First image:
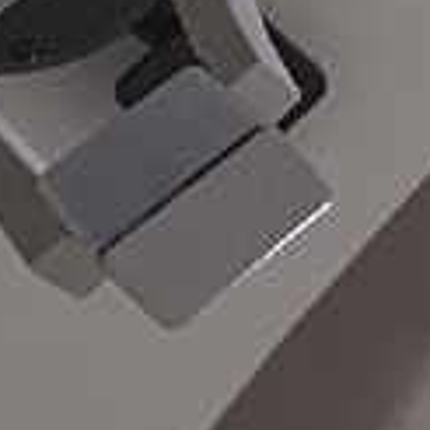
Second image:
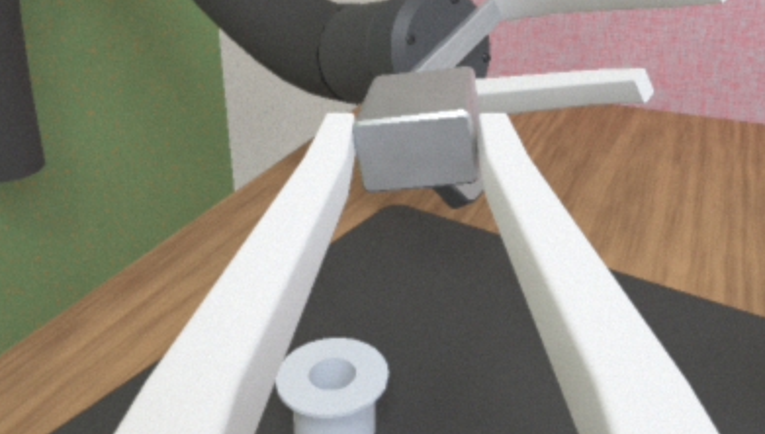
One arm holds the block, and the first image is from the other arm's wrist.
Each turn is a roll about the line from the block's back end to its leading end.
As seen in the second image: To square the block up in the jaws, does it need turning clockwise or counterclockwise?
Clockwise
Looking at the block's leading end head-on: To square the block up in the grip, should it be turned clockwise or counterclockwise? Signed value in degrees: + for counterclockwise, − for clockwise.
8
